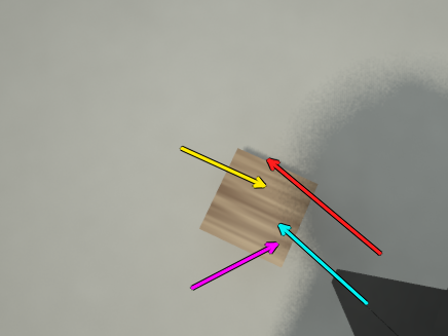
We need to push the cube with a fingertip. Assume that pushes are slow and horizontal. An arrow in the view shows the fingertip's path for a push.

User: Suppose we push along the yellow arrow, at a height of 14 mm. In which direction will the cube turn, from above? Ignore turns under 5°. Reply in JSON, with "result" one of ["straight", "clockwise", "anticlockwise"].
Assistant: {"result": "clockwise"}
